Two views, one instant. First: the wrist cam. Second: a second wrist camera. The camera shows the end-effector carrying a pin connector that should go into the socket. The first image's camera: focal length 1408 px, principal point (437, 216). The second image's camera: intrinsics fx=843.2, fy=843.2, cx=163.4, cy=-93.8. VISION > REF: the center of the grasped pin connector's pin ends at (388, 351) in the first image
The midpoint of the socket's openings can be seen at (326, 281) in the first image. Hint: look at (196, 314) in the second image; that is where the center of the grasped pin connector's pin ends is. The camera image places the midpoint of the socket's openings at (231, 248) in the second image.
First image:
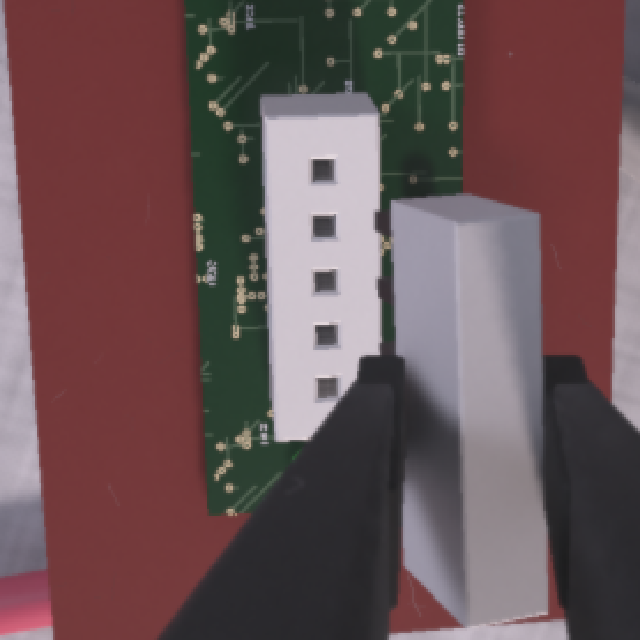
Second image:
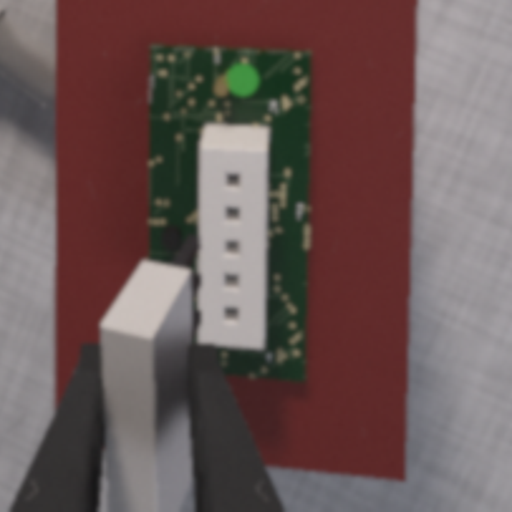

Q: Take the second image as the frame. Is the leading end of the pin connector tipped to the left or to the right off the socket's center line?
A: right

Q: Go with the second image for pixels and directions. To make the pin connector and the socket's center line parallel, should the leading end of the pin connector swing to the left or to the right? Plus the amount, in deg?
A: left, 11 degrees

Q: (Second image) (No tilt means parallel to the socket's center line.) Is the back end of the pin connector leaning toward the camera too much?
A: No

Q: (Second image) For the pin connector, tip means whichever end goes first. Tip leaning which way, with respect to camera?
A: Toward the camera.

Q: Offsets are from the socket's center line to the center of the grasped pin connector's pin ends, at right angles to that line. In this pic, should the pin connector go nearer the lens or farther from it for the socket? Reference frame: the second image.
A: Nearer

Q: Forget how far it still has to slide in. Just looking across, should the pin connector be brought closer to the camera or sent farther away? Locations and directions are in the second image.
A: closer
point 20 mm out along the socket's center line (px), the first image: (338, 328)
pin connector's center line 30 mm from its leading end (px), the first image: (486, 413)
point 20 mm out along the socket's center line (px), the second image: (226, 292)
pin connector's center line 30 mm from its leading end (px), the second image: (139, 425)
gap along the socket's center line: 30 mm
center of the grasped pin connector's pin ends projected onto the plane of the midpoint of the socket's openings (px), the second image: (209, 247)
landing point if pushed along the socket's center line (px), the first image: (363, 279)

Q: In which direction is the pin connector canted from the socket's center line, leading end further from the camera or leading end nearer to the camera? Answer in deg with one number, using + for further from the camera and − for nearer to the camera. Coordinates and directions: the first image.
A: +3

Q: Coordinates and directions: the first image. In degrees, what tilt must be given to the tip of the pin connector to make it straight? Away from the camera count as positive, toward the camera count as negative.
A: -3°
